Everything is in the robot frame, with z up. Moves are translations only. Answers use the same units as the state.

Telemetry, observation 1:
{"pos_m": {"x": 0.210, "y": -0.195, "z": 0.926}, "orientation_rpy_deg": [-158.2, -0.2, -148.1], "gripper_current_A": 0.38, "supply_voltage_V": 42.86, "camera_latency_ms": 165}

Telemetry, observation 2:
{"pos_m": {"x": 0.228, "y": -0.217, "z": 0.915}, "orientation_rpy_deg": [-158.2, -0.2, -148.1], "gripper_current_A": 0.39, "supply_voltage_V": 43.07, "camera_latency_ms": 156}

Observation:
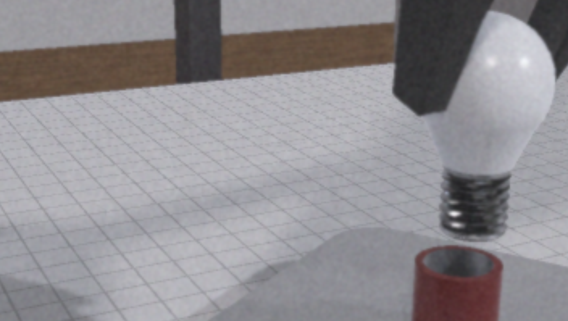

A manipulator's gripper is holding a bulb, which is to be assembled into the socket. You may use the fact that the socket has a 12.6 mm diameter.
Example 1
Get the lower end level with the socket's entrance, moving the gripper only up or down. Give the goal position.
{"x": 0.228, "y": -0.217, "z": 0.907}

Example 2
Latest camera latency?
156 ms

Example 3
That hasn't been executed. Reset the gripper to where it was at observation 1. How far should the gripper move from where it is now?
{"x": -0.018, "y": 0.022, "z": 0.011}
